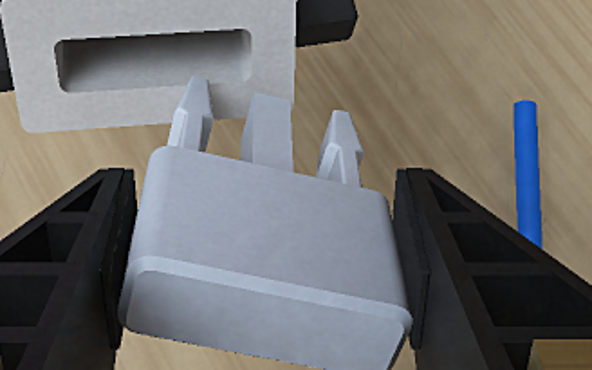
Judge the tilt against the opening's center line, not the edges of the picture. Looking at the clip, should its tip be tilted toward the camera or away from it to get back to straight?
toward
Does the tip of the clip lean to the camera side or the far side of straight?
It leans to the far side, by 4°.
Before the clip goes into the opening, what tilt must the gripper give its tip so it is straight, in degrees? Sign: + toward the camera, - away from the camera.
+4°
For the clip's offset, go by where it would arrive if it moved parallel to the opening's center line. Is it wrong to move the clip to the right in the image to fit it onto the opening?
Yes
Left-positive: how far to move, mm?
13.3 mm
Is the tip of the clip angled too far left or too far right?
Too far right
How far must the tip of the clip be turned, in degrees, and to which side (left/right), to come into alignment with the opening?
8 degrees, left
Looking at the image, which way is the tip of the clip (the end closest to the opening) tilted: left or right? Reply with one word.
right
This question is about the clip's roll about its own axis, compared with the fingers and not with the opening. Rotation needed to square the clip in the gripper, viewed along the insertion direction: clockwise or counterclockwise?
Counterclockwise
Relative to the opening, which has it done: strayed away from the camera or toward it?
away
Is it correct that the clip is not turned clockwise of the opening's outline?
No
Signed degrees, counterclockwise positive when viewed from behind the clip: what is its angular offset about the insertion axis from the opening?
-15
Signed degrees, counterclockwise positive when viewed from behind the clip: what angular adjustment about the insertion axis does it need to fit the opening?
+15
